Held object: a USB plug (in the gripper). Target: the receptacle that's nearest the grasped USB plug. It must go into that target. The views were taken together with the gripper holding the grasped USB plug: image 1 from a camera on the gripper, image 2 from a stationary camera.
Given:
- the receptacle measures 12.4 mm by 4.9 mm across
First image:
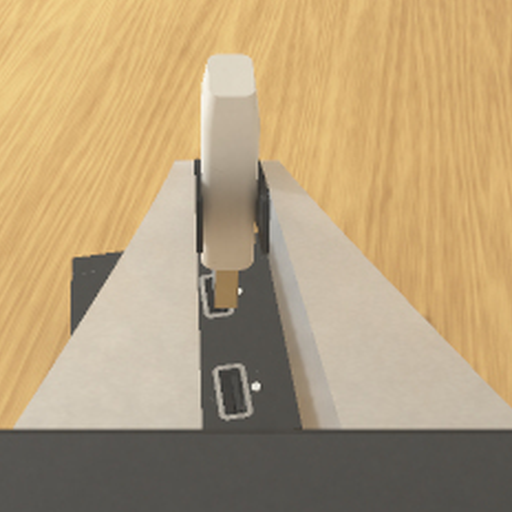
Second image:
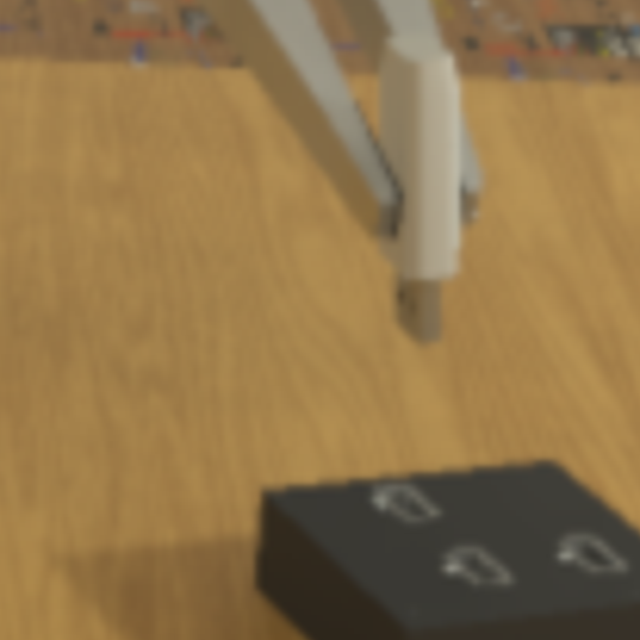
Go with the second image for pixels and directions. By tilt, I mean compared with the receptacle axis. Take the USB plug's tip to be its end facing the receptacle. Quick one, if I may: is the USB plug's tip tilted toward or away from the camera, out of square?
Away
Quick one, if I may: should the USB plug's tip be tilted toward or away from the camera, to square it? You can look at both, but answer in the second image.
Toward
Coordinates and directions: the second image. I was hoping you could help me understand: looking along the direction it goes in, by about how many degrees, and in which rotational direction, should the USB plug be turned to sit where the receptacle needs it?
5.4° counterclockwise
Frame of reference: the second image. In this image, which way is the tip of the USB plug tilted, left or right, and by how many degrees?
Right, 5.0 degrees
